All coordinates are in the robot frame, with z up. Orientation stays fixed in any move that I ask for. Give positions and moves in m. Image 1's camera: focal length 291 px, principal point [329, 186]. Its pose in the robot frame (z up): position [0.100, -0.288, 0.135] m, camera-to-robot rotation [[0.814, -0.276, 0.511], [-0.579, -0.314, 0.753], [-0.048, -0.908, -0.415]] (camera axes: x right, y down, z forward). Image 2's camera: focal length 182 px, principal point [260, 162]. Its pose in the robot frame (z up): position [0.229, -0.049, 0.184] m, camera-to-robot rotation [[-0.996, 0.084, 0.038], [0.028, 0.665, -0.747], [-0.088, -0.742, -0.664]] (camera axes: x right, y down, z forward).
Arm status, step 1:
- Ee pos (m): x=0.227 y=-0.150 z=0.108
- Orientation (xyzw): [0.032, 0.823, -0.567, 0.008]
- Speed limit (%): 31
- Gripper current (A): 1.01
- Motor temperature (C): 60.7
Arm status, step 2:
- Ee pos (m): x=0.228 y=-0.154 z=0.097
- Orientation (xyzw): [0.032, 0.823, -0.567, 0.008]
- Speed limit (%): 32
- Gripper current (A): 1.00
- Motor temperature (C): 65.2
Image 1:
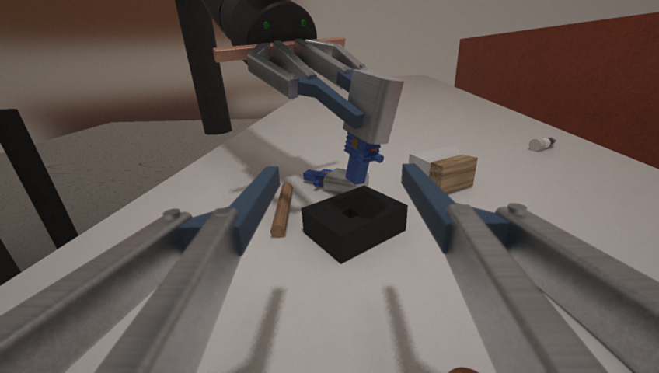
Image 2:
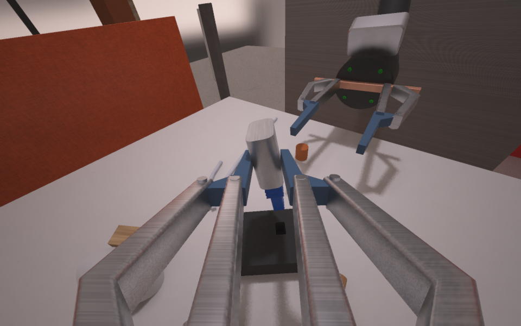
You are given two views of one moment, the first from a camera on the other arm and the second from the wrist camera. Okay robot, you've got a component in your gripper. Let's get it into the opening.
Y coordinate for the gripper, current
-0.154
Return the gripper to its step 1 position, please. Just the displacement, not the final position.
x=-0.001 y=0.004 z=0.011
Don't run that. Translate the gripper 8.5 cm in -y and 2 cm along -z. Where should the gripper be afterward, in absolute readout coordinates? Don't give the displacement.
x=0.228 y=-0.239 z=0.077
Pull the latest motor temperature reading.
65.2 C
